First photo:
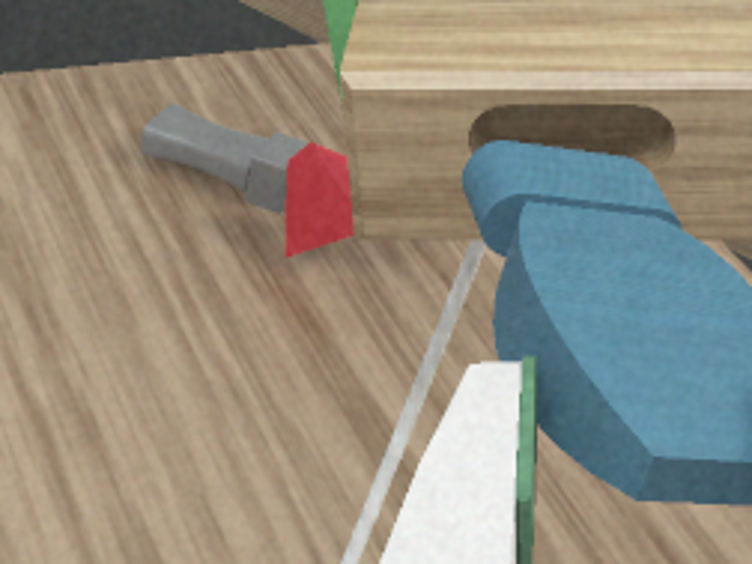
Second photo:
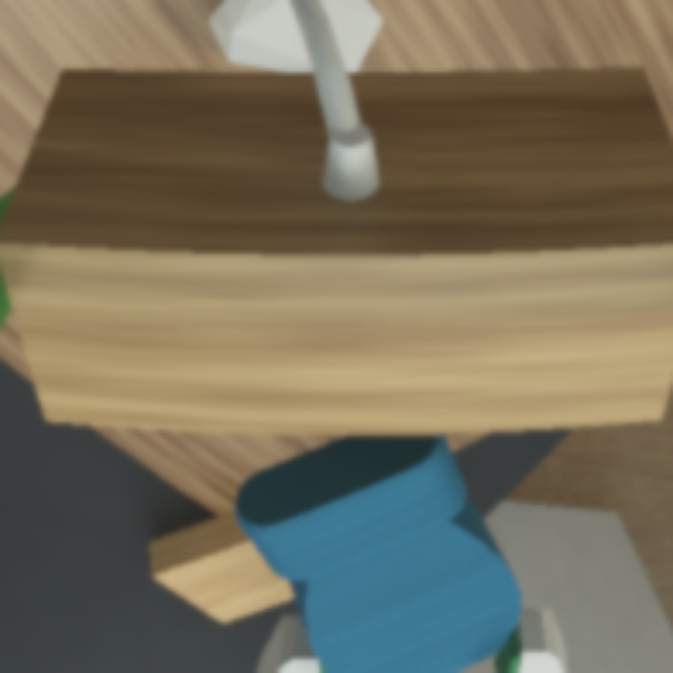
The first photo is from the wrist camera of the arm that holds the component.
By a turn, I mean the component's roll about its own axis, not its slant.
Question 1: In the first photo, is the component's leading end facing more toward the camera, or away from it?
away

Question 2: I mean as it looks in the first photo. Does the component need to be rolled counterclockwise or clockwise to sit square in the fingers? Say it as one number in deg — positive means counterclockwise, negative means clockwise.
18

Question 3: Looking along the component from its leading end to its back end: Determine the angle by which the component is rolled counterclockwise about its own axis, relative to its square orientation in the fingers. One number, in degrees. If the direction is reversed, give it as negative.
18

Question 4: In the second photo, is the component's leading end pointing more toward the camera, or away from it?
toward
